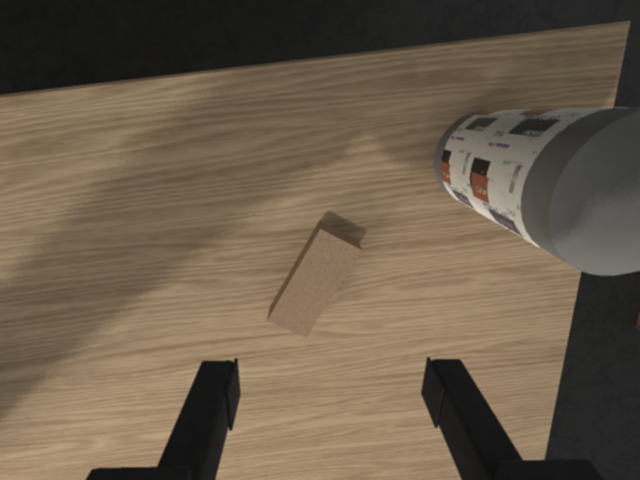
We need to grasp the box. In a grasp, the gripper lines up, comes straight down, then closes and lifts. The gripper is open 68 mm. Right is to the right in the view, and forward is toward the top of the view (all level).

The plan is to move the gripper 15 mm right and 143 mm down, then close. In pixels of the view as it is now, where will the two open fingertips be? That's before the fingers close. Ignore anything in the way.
(294, 238) and (382, 239)

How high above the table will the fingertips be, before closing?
14 mm

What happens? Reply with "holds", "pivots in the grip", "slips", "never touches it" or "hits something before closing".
slips

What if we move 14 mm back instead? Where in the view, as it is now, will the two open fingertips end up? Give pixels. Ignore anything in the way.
(242, 406) and (419, 404)

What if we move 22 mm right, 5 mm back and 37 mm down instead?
(301, 325) and (441, 325)
